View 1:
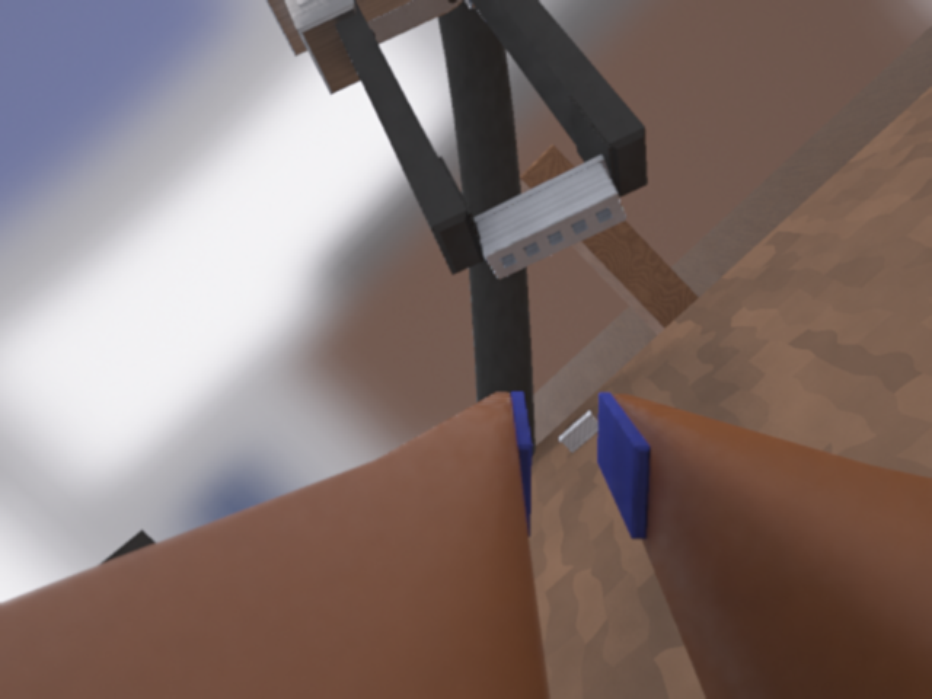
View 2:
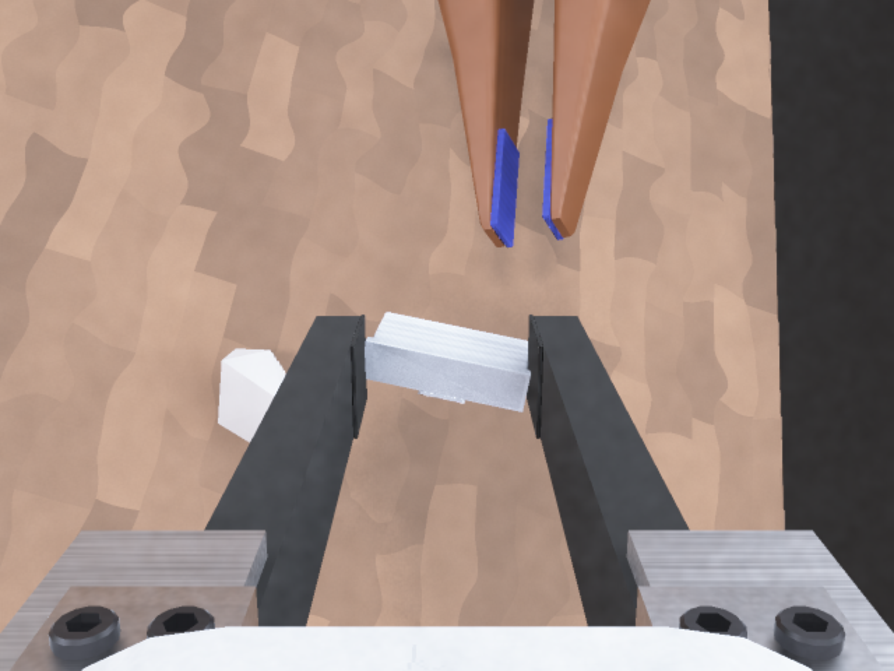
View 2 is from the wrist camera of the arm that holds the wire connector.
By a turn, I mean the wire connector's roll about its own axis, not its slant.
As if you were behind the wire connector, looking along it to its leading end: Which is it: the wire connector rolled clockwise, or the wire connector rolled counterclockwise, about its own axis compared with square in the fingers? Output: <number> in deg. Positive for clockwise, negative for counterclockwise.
8
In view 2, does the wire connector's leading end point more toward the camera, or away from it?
away
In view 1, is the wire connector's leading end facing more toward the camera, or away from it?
toward
